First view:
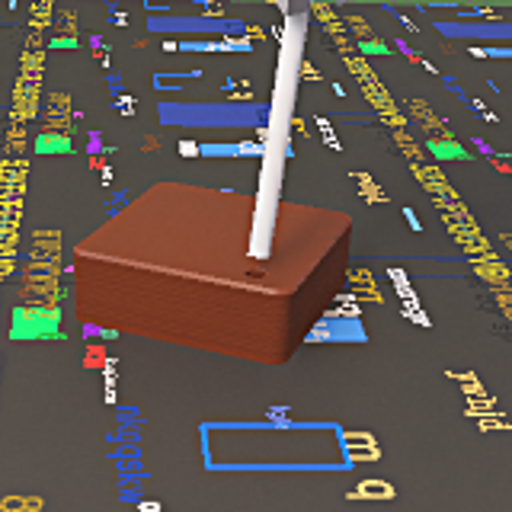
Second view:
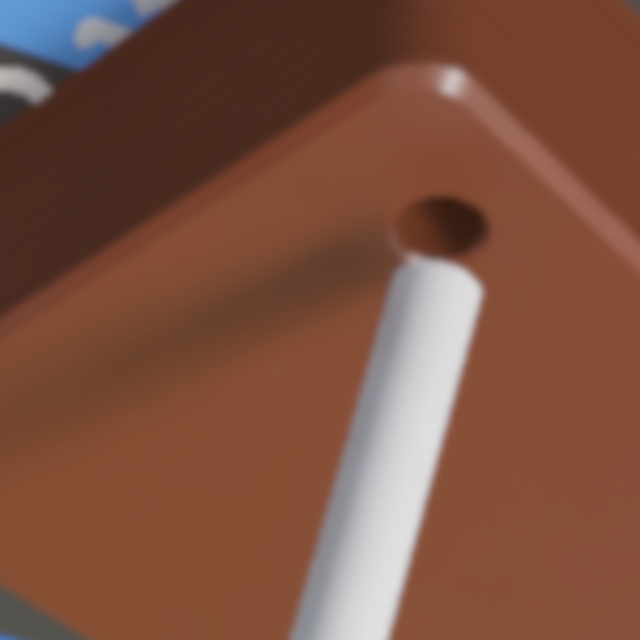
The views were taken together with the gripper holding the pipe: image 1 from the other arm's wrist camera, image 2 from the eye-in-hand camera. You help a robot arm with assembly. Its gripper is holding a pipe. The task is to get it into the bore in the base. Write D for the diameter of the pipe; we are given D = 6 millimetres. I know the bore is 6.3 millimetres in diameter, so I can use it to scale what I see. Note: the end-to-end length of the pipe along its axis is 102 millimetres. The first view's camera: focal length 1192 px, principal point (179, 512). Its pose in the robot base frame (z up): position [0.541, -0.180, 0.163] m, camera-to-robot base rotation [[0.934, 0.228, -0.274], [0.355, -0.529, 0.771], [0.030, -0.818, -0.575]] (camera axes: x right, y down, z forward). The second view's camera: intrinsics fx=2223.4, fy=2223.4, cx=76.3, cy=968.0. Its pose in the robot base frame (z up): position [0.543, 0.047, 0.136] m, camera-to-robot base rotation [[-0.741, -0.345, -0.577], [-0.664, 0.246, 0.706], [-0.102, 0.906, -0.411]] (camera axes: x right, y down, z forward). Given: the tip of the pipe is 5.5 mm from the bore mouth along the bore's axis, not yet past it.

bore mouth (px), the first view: (256, 272)
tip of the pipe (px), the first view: (259, 255)
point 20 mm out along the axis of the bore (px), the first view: (261, 205)
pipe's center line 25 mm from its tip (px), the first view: (273, 165)
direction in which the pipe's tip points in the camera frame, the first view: [-0.14, 0.92, 0.37]
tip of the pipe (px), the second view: (436, 287)
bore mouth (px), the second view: (439, 233)
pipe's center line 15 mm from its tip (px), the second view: (383, 479)
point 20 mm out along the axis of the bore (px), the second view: (428, 465)
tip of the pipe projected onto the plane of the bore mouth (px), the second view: (439, 226)
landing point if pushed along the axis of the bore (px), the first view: (257, 273)
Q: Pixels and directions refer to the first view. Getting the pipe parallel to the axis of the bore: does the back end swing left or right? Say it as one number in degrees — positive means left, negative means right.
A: 5
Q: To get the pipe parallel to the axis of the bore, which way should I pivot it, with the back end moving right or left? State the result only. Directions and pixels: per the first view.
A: left
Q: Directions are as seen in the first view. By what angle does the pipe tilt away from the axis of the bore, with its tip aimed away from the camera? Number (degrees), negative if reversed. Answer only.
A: -14
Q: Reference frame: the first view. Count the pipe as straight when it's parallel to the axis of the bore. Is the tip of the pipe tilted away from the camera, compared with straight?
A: No
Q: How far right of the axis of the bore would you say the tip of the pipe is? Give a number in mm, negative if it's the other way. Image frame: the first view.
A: 0.4
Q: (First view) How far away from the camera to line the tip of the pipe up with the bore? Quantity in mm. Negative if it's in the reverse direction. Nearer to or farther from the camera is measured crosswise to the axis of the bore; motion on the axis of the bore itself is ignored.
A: 0.6
